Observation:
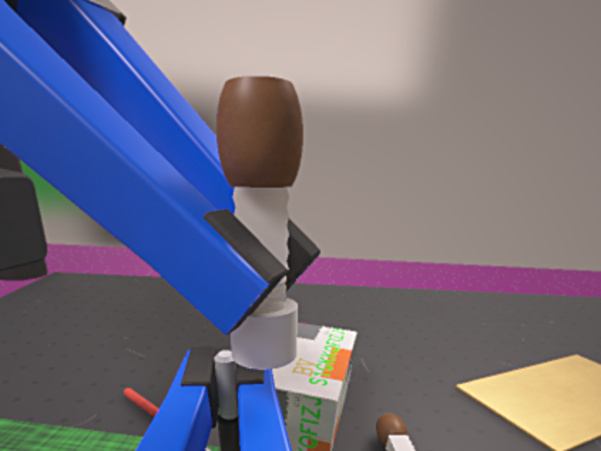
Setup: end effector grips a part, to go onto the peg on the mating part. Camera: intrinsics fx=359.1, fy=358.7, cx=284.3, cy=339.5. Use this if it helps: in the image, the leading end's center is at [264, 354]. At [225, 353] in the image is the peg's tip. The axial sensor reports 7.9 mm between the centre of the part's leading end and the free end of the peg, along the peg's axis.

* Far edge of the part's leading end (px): [262, 341]
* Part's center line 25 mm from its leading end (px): [262, 264]
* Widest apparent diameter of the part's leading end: 65 px
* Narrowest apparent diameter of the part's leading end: 29 px
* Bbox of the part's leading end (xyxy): [231, 341, 296, 370]
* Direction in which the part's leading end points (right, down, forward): [-0.01, 0.91, 0.41]
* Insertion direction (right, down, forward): [0.00, 0.90, 0.43]
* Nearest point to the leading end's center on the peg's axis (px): [223, 331]

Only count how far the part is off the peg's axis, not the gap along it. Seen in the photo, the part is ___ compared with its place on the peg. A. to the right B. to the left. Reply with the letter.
A

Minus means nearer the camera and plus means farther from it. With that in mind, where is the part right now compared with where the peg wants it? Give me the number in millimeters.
-17.2 mm

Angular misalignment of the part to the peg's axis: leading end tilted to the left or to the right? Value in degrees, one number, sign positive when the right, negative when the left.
-1
